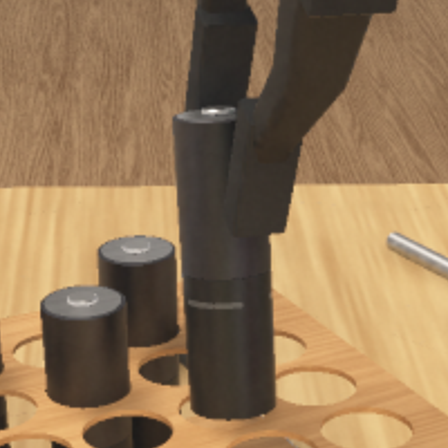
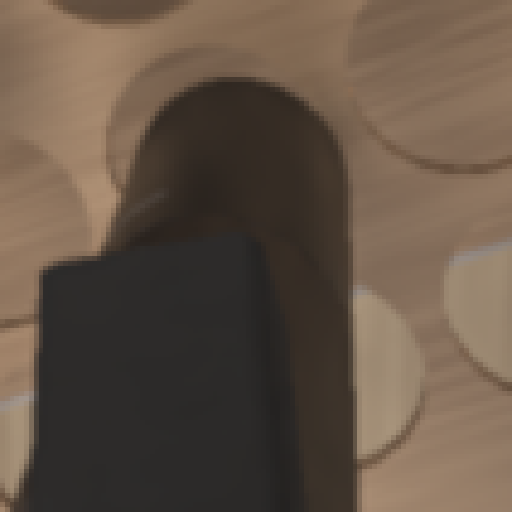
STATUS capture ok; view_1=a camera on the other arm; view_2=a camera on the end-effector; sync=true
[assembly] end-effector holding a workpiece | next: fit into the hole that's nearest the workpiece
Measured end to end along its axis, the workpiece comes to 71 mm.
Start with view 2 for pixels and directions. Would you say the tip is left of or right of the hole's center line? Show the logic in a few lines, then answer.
Tip at (240, 183), hole at (215, 151)
Gap along the axis ≈ 1.5 mm
Pushed straight in, it lands at (240, 175)
Its miss has a component of 26.7 px right
Scale that way ≈ 10.28 px/mm
Offset = 26.7 / 10.28 = 2.6 mm
So: right

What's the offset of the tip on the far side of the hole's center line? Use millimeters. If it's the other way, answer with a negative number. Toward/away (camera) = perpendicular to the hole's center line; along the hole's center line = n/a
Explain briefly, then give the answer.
View 2: tip at (240, 183), hole at (215, 151)
View 1: tip at (233, 406), hole at (222, 407)
Let g be the gap along the axis, d the offset away from view 2's camera, and s the offset to the right in view 2
s ≈ 2.6 mm
In view 2 it looks 2.7 mm out along the axis: 0.47 g + 0.88 d - 0.02 s = 2.7
In view 1 it looks 0.3 mm out along the axis: 0.88 g - 0.47 d = 0.3
Solving: g = 1.6 mm, d = 2.3 mm
So: 2.3

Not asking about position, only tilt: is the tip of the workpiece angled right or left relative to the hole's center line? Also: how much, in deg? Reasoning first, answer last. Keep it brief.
Tip at (240, 183)
10 mm back along its center line: (233, 225)
If it were straight, that would be at (236, 240)
The difference has a component of 4.3 px left
At about 11.13 px/mm, that's 4.3 / 11.13 = 0.4 mm
Its tail end leans asin(0.4 / 10) = 2° that way, so its tip points right
So: right, 2 degrees

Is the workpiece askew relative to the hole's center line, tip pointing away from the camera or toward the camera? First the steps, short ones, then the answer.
Tip at (240, 183)
10 mm back along its center line: (233, 225)
If it were straight, that would be at (236, 240)
The difference has a component of 14.4 px toward the camera
At about 10.27 px/mm, that's 14.4 / 10.27 = 1.4 mm
Its tail end leans asin(1.4 / 10) = 8° that way, so its tip points away from the camera
So: away

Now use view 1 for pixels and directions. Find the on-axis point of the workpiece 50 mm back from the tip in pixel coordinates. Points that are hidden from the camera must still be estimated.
(223, 201)

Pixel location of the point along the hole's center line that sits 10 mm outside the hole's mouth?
(222, 370)

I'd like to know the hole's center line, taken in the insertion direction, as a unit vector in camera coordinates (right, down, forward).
[0.03, 0.88, 0.47]

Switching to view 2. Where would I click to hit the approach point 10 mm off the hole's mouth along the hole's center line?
(210, 205)

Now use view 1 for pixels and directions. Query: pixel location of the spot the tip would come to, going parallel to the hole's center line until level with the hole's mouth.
(233, 411)

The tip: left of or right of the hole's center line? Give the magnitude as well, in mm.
right, 2.6 mm
